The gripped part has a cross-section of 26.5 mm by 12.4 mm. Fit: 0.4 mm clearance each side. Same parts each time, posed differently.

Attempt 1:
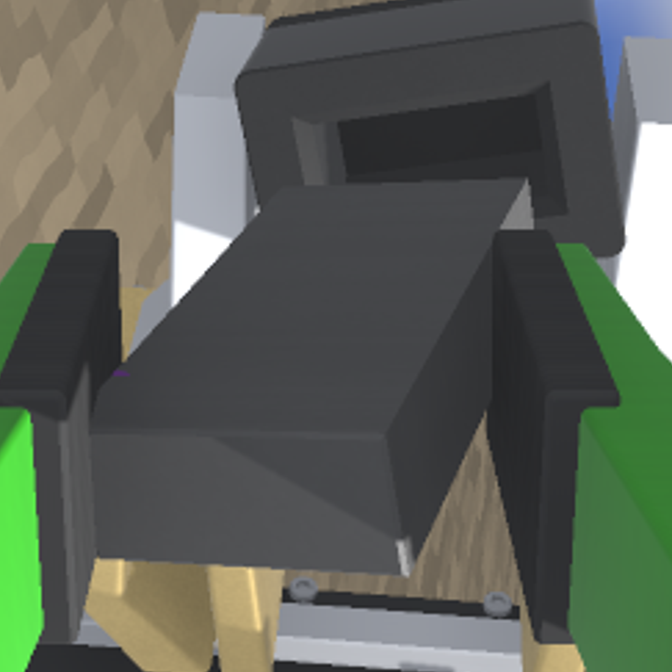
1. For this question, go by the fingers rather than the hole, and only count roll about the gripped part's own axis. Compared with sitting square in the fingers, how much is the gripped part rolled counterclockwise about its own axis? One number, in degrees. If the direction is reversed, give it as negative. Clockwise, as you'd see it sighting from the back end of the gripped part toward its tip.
9.9
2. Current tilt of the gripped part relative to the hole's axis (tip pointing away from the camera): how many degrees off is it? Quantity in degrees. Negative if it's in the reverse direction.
-4.7
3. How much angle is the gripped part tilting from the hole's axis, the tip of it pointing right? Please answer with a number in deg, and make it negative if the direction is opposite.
10.8
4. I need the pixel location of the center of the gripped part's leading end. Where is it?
(410, 236)
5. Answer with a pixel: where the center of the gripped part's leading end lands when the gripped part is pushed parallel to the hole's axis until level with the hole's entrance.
(427, 146)
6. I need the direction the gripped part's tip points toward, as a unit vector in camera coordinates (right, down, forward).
[0.32, -0.38, 0.87]

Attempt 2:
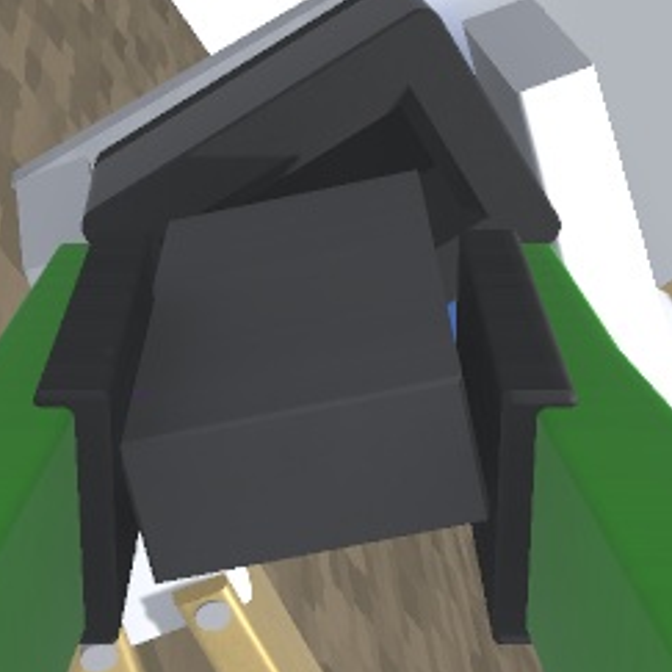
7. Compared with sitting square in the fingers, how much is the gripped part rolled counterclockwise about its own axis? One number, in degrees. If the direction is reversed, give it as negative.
12.4
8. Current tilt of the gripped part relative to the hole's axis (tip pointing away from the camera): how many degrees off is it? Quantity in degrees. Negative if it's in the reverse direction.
-1.9
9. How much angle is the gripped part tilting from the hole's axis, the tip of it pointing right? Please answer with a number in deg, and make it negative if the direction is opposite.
4.7
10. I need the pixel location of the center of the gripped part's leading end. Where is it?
(305, 248)
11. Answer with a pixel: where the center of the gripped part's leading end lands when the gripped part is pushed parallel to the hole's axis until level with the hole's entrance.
(303, 240)
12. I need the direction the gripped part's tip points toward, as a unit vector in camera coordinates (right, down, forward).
[0.00, -0.32, 0.95]

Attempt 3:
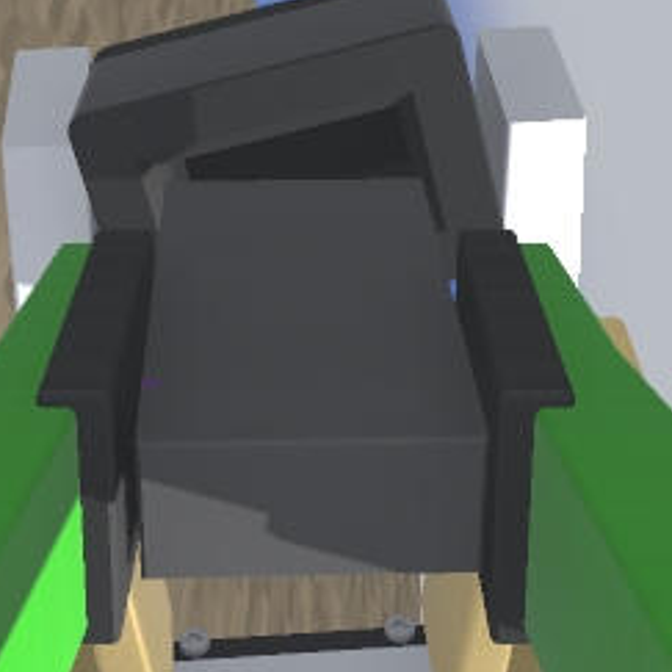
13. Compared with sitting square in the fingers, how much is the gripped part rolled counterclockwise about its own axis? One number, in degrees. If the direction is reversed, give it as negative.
-0.1
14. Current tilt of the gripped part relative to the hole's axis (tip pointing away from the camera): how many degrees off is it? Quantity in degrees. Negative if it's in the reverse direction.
-1.8
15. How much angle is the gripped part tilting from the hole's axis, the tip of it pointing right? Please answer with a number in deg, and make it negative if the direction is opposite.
-1.2
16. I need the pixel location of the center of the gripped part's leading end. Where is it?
(293, 232)
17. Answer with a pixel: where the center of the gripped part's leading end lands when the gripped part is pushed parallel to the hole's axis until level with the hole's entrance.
(293, 194)
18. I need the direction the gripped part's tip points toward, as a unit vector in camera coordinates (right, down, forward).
[-0.03, -0.39, 0.92]

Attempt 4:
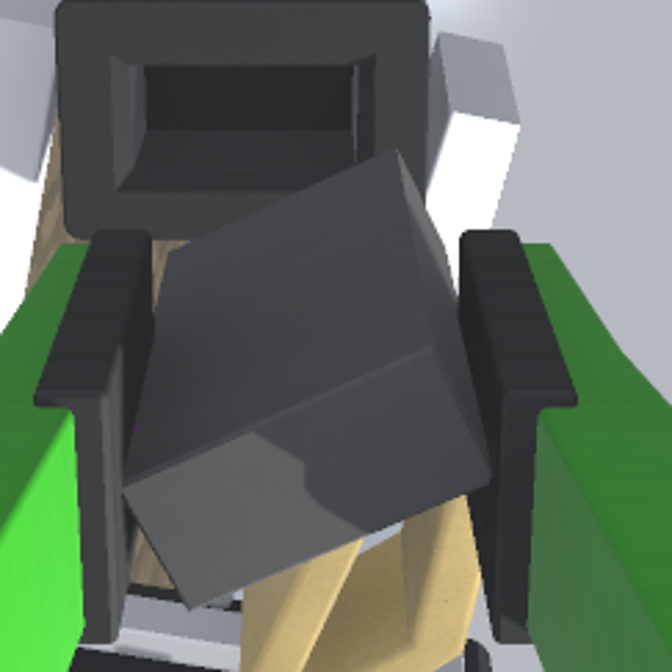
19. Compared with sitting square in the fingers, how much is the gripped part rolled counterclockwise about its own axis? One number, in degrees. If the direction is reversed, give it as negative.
25.9
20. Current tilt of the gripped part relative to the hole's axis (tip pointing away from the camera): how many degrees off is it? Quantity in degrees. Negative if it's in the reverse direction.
0.0
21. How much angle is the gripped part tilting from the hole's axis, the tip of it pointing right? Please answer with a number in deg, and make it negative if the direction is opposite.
0.0
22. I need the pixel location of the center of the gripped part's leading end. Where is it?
(306, 248)
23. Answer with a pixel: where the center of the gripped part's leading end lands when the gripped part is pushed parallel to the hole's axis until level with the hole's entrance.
(306, 173)
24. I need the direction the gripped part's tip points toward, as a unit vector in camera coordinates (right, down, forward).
[0.00, -0.32, 0.95]

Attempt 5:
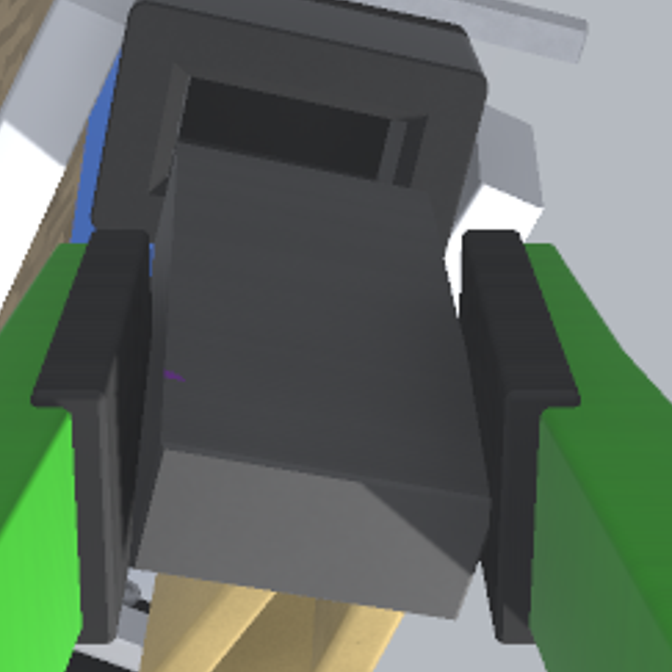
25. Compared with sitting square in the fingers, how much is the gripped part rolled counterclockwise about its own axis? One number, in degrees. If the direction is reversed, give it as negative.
-13.9
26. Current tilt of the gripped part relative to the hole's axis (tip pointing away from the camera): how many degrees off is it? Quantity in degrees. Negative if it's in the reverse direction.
-9.4
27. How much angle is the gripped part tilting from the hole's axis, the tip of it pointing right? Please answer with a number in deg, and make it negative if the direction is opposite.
-2.8
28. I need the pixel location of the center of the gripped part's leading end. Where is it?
(290, 217)
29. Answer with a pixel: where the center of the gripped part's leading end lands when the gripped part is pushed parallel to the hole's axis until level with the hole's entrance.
(292, 138)
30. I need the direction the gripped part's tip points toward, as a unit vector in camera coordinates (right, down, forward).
[-0.04, -0.47, 0.88]

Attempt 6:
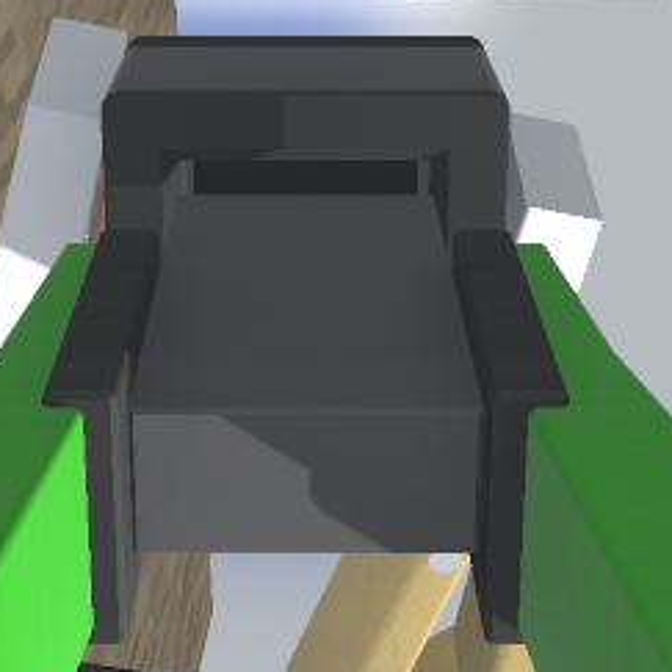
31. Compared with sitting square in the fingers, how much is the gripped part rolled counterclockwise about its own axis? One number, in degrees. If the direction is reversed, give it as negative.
0.0
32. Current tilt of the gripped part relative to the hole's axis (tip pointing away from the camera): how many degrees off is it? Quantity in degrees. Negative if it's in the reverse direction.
0.0
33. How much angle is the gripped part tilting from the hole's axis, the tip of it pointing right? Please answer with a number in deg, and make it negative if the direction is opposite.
0.0
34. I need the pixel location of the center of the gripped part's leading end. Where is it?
(305, 248)
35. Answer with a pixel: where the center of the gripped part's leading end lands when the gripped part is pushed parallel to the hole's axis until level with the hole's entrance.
(305, 223)
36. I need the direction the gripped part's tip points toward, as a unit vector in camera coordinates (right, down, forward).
[0.00, -0.32, 0.95]

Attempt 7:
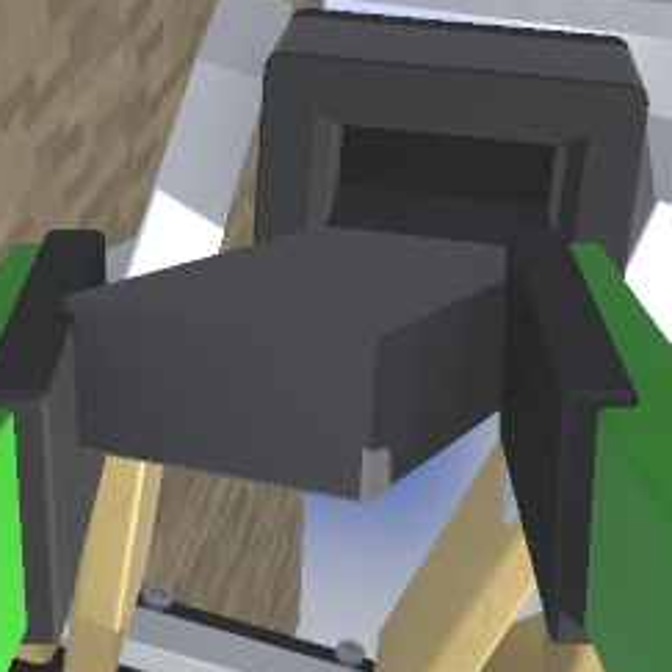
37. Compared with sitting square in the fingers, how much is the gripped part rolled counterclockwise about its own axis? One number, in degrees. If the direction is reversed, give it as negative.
-3.2
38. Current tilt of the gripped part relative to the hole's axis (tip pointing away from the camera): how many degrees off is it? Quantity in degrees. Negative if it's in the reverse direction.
10.2
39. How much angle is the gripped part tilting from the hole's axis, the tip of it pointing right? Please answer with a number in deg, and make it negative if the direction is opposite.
18.9
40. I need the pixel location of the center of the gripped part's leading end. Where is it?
(436, 296)
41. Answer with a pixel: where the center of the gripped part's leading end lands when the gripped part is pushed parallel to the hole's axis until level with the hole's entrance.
(441, 229)
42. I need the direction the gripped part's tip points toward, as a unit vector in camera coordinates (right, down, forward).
[0.41, -0.09, 0.91]

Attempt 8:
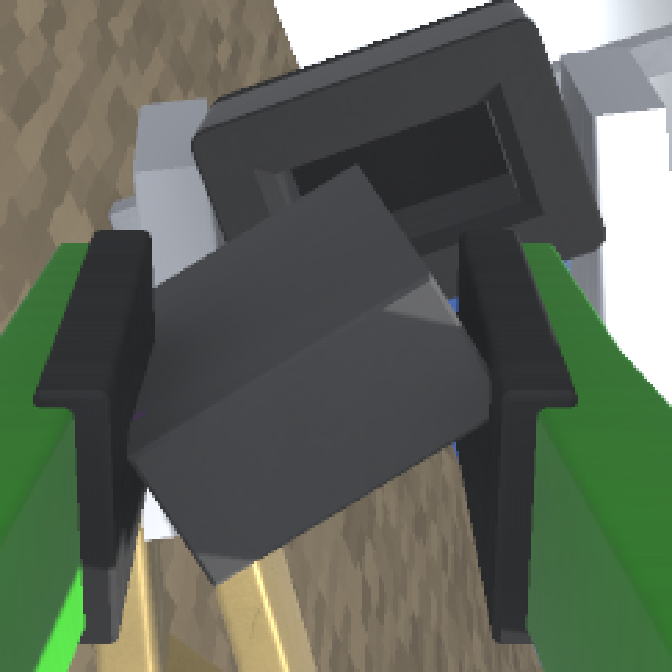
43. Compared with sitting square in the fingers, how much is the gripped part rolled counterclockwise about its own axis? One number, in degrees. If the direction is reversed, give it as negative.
31.2
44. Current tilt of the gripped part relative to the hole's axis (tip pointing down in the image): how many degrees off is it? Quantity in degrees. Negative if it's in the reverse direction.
1.9
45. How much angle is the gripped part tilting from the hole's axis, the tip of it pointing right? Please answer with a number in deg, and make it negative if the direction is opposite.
-6.6
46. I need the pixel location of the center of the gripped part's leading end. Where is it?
(279, 277)
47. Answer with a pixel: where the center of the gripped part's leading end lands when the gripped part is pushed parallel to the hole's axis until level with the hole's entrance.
(291, 220)
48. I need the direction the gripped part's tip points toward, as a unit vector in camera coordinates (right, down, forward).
[-0.08, -0.18, 0.98]
